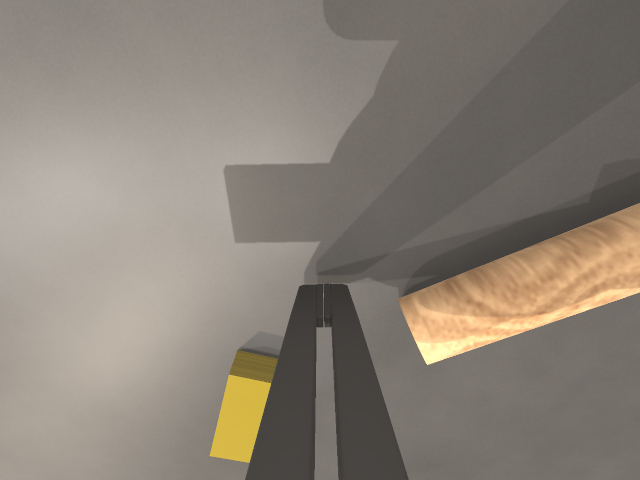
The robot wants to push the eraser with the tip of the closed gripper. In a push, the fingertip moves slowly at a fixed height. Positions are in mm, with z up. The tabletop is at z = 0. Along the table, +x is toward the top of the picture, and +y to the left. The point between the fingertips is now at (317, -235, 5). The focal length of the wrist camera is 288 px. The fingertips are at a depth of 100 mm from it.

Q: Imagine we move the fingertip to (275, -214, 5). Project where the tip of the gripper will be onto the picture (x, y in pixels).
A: (271, 373)

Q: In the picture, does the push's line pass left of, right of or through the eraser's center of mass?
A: Through it

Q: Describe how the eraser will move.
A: It slides along with almost no turn.

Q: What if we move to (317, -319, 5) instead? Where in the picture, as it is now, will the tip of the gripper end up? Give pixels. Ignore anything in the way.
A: (564, 288)

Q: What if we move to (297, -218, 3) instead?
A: (278, 327)

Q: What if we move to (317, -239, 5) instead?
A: (335, 288)
